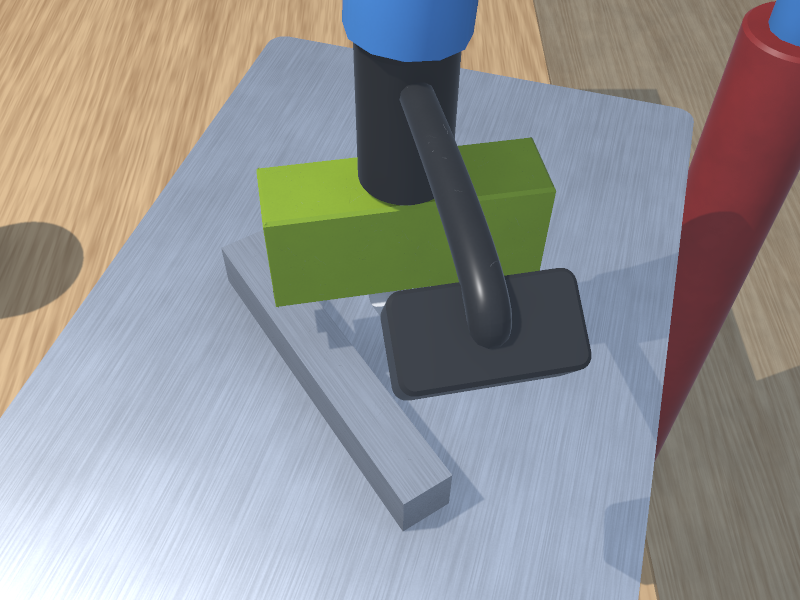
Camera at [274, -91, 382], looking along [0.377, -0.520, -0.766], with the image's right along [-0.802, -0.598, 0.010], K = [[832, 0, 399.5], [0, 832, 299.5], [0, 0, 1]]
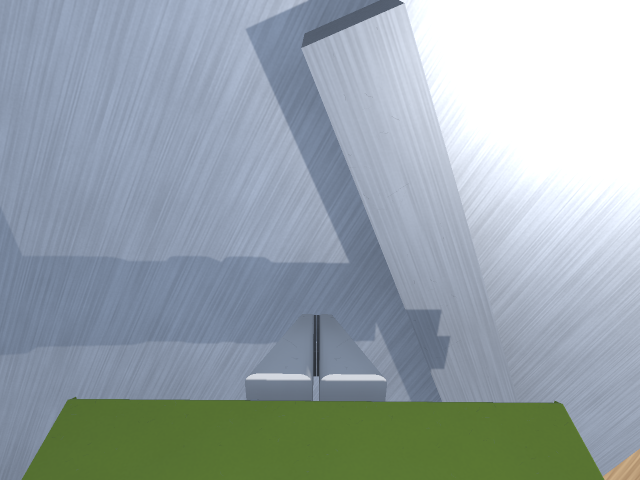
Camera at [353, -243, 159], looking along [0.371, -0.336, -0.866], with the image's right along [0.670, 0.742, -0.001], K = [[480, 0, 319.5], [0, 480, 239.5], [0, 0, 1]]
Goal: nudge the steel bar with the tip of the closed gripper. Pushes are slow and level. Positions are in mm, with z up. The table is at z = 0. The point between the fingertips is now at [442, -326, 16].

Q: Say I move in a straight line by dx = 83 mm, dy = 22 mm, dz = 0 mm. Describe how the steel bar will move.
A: It slides, and turns counterclockwise by about 10° (seen from above).
